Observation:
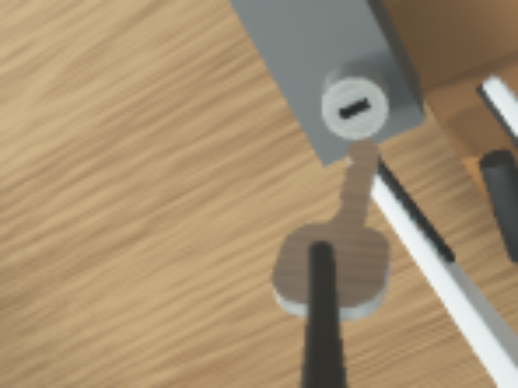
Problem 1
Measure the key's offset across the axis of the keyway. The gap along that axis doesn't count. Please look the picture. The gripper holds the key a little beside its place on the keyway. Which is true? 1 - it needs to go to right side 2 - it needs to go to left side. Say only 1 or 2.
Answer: 2
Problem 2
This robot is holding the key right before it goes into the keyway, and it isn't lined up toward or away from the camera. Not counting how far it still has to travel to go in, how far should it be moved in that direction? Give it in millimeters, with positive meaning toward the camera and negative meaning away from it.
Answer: -2.1 mm
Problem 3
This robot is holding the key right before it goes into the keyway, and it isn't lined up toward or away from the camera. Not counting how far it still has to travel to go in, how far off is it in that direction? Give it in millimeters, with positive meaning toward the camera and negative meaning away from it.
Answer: +2.1 mm
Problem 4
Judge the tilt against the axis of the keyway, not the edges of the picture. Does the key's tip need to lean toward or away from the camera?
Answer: It needs to lean away from the camera.
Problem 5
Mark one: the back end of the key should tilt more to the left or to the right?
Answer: right
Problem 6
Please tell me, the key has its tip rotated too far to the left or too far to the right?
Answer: Too far to the right.
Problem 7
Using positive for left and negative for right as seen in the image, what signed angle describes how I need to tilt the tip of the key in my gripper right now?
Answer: 9°
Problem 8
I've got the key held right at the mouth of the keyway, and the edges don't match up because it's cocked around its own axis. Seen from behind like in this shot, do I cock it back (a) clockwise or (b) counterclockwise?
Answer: b
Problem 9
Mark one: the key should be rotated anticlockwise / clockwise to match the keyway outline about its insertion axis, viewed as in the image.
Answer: anticlockwise
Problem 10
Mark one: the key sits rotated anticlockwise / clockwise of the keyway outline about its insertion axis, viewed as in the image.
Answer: clockwise
